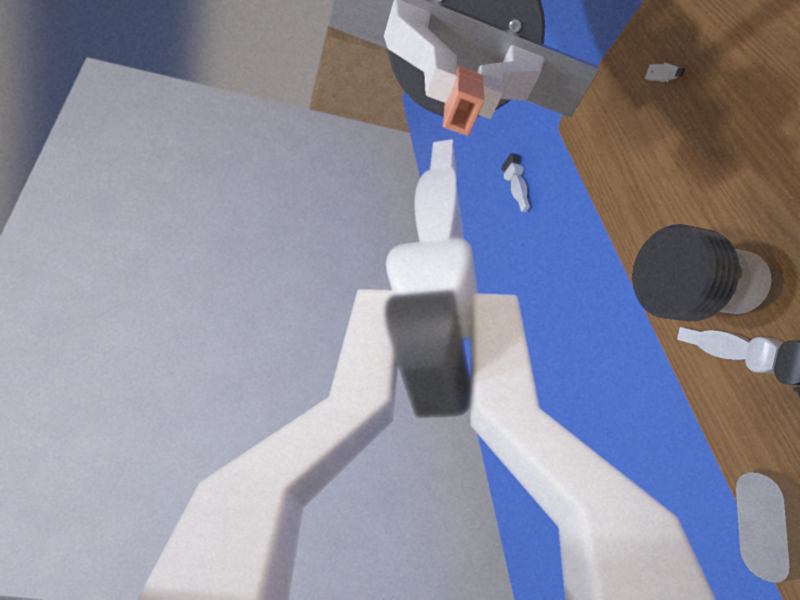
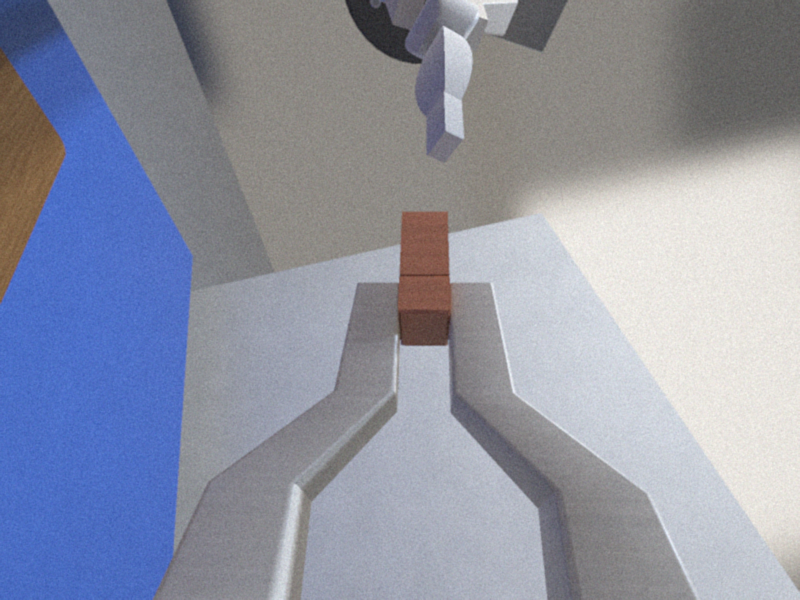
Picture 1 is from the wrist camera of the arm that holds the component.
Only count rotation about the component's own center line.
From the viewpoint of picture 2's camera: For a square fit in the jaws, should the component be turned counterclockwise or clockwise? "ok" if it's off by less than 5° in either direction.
Counterclockwise

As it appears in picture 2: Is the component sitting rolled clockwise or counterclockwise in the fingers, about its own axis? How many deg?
10.5° clockwise

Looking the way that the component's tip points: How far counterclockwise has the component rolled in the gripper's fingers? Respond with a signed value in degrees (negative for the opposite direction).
10.5

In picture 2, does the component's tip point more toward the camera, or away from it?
Toward
